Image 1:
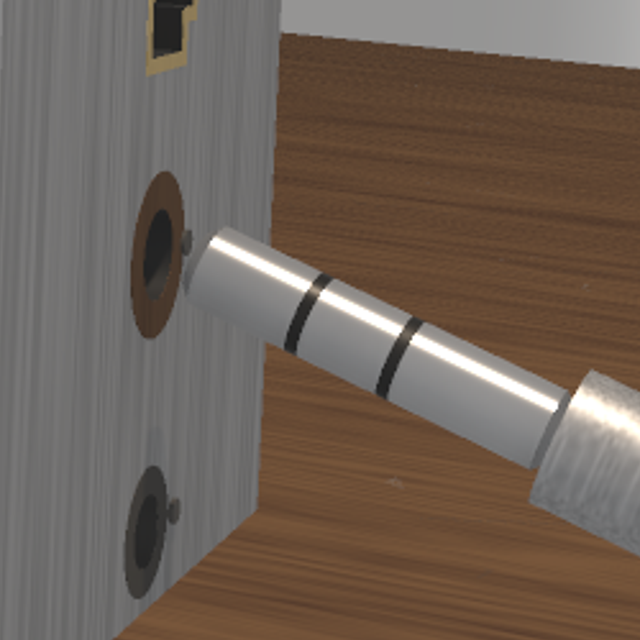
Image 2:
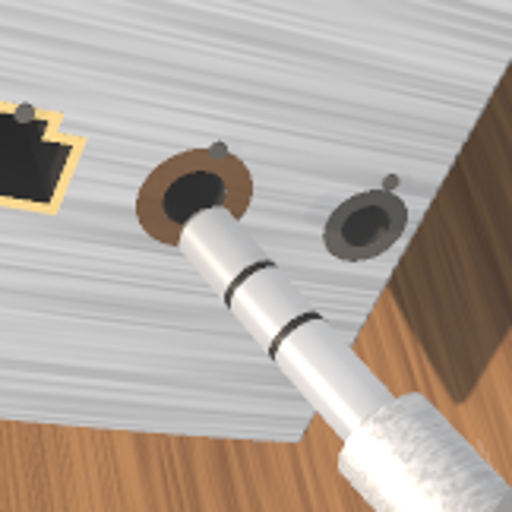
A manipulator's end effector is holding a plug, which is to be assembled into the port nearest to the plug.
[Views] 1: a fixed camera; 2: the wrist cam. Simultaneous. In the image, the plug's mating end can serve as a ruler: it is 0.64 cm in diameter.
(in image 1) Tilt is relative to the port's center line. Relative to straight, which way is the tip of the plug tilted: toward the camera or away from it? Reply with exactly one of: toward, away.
toward

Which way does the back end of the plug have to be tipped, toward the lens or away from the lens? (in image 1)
Toward the lens

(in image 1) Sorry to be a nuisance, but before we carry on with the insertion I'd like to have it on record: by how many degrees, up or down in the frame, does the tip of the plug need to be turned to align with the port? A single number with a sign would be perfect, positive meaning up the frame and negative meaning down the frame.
-20°

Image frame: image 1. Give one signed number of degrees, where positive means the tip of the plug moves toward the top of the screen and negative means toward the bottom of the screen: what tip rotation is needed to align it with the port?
-20

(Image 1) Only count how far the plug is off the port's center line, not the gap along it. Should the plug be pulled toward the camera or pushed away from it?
pushed
